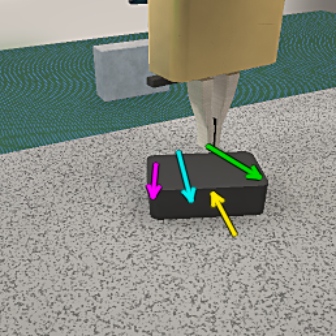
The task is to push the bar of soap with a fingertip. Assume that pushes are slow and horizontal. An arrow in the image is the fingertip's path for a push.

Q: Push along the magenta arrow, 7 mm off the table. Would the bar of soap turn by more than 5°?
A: Yes.
